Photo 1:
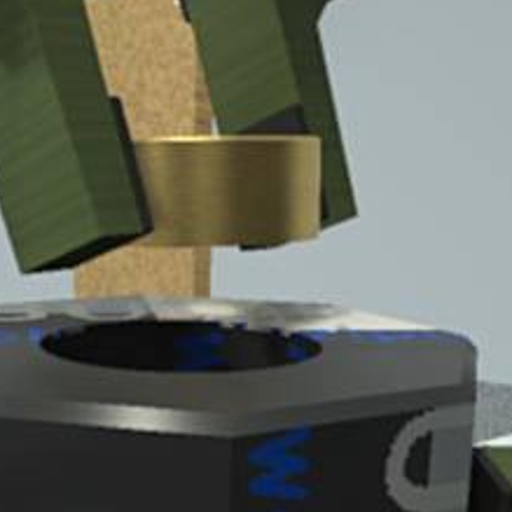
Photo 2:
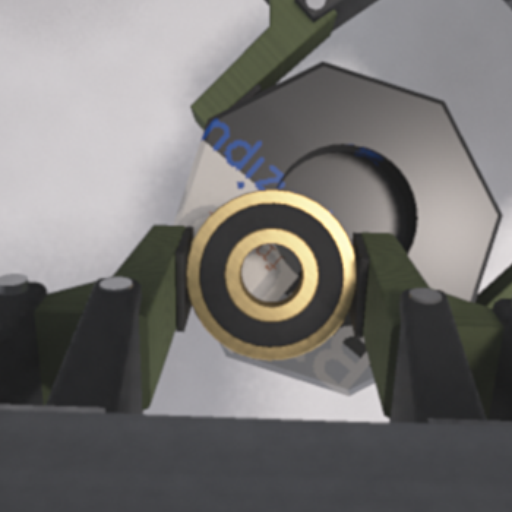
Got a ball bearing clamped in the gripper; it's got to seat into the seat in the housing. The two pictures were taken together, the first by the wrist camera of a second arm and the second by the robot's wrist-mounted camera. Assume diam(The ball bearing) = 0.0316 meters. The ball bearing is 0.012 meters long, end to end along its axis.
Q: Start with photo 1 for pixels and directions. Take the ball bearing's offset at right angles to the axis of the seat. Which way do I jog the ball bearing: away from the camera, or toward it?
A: toward

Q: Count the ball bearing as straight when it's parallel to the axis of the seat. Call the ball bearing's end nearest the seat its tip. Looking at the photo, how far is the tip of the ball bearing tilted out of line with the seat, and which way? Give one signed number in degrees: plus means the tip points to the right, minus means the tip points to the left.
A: 2°

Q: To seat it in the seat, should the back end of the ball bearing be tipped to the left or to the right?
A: right

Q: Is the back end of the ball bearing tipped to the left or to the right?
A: left

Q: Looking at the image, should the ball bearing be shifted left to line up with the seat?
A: Yes

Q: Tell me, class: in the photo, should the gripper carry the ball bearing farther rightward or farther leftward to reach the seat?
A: It should carry it farther leftward.

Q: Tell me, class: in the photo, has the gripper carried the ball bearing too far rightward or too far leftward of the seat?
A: It has carried it too far rightward.

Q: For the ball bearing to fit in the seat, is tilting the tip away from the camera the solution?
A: Yes

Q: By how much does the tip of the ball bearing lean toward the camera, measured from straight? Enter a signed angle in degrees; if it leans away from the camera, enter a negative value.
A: 2°
